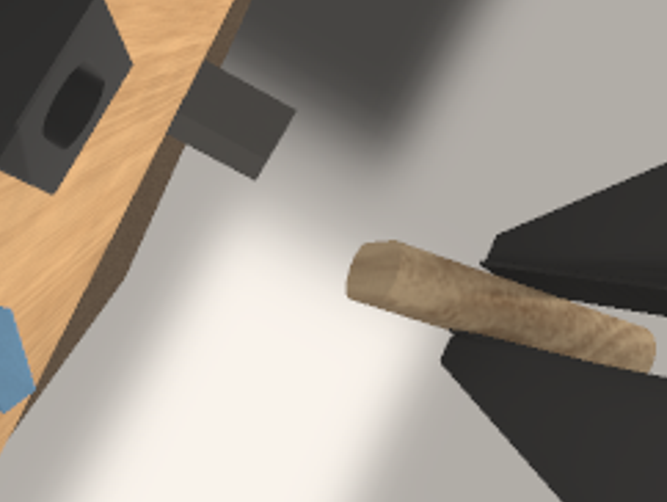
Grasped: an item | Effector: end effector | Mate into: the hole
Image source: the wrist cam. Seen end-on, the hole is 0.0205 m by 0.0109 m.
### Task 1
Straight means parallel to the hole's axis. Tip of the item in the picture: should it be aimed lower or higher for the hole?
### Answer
higher
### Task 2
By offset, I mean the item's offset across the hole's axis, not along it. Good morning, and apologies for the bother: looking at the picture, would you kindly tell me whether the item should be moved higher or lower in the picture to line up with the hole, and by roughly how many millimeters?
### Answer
Higher, by 0.7 mm
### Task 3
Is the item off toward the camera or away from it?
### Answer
away
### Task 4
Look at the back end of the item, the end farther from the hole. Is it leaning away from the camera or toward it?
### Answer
Away
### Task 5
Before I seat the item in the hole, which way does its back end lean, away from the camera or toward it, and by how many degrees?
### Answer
Away from the camera, by 13 degrees.
